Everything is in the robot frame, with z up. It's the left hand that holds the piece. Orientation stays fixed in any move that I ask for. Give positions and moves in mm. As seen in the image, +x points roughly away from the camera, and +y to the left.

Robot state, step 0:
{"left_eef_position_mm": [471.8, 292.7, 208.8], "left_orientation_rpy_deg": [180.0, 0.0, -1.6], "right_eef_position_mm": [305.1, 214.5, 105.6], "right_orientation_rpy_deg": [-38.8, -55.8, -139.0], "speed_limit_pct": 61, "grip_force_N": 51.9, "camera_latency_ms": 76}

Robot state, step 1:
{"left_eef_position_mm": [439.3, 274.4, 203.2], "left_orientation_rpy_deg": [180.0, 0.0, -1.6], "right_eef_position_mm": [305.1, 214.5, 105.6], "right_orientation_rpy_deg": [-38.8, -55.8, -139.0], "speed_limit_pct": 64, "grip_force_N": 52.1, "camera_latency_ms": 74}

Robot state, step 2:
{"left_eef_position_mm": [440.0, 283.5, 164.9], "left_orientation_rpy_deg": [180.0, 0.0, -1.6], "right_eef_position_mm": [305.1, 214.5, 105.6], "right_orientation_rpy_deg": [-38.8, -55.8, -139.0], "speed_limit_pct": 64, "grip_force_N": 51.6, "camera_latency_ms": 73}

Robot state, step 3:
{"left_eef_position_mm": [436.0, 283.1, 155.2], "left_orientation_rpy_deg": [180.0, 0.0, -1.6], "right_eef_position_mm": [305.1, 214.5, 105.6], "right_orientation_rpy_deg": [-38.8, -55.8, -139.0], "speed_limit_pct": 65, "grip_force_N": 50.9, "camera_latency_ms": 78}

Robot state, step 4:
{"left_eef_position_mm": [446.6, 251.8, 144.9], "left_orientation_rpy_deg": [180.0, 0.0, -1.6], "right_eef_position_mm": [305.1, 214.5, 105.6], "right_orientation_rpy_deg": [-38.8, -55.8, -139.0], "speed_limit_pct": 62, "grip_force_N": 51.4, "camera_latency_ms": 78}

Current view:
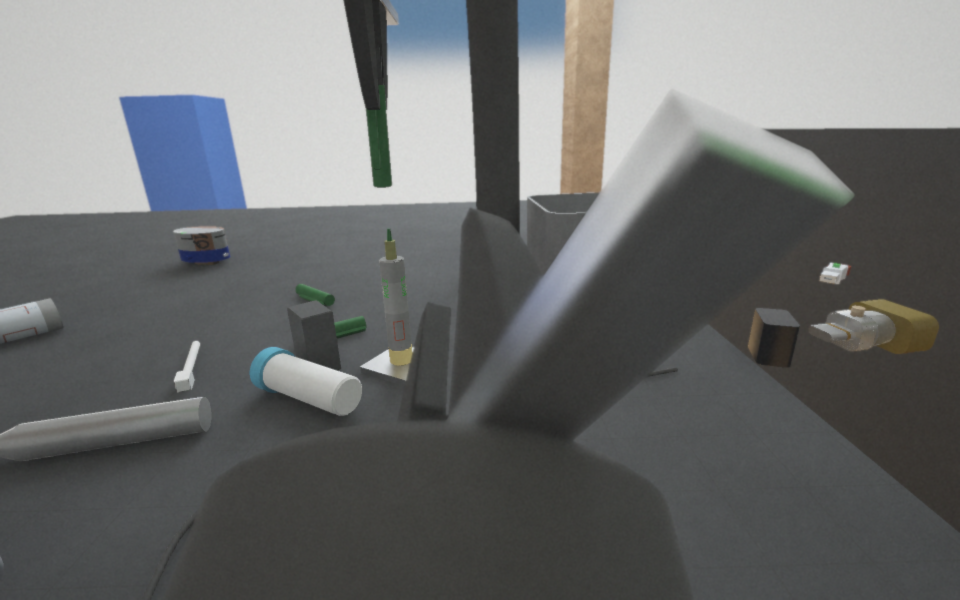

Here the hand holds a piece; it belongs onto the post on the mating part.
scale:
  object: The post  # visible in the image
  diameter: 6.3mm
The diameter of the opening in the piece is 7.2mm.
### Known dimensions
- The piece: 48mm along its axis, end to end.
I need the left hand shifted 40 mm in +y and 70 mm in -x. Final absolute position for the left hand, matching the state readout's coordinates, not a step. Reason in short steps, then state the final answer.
Now at [446.6, 251.8, 144.9]
Move by [-70.0, 40.0, 0.0]
x: 446.6 - 70.0 = 376.6
y: 251.8 + 40.0 = 291.8
z: 144.9 + 0.0 = 144.9
Answer: [376.6, 291.8, 144.9]
